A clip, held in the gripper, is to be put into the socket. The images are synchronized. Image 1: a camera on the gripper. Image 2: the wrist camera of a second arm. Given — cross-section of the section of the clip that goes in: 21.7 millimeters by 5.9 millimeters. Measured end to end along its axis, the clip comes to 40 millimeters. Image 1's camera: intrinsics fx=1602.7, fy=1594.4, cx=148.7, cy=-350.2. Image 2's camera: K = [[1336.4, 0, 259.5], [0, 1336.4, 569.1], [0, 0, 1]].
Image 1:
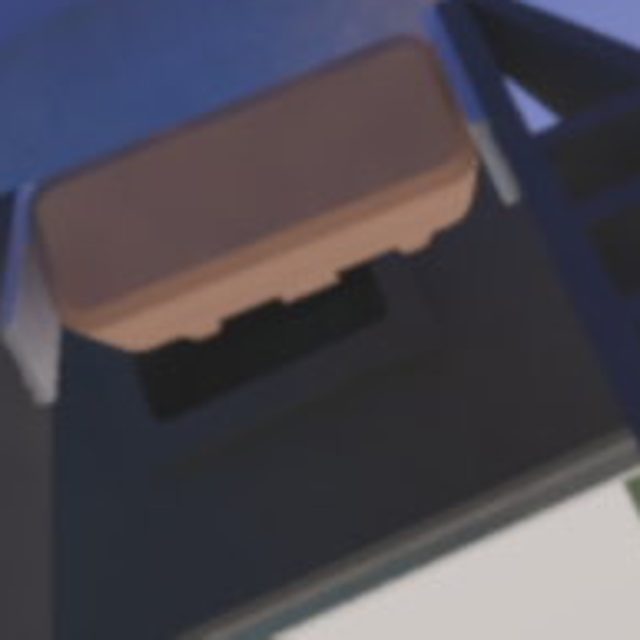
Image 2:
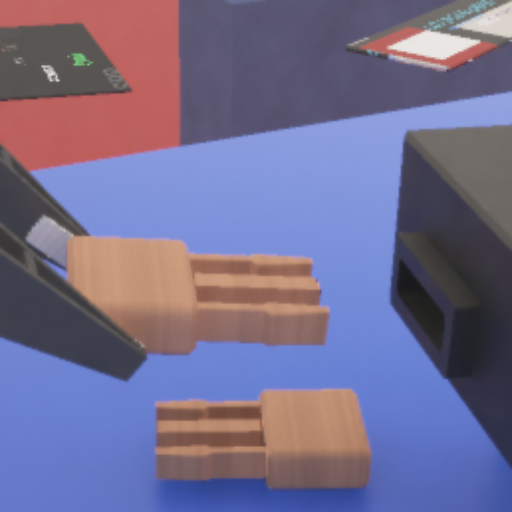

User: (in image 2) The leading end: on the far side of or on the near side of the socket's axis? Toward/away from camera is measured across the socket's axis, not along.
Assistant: far side

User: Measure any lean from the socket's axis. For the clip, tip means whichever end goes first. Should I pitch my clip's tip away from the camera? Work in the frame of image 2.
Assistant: Yes.

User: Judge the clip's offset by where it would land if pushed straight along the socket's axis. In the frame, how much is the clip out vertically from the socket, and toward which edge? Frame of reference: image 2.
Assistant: 1.9 mm, toward the top edge

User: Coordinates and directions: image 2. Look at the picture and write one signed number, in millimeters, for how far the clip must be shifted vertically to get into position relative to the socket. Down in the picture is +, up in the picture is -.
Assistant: +1.9 mm

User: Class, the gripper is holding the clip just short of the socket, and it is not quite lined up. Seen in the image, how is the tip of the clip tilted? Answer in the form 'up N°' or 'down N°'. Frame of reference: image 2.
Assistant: down 6°

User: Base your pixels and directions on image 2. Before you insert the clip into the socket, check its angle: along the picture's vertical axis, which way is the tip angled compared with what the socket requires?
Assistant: Down
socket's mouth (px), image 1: (258, 333)
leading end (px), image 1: (297, 253)
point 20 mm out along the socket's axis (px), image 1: (201, 310)
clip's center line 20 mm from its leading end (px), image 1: (276, 221)
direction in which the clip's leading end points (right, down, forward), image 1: [0.15, 0.44, 0.88]
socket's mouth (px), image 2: (419, 304)
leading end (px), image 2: (317, 300)
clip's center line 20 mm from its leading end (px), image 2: (194, 296)
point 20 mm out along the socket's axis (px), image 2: (297, 314)
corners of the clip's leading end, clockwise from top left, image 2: (310, 257), (330, 312), (325, 346), (306, 289)
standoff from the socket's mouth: 14.5 mm
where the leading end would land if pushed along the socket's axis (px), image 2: (403, 293)
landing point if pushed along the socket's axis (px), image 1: (330, 275)
